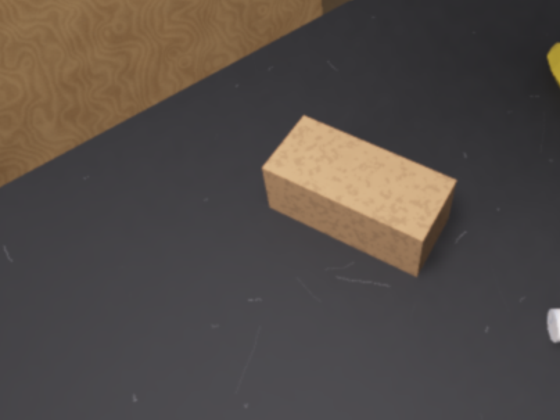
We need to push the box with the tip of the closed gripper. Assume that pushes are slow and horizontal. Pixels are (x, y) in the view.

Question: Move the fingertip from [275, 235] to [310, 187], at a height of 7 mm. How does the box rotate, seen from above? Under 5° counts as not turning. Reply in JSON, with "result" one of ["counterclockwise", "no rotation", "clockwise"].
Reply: {"result": "clockwise"}

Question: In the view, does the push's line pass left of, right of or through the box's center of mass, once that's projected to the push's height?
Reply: Left of it

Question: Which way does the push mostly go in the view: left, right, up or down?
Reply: up
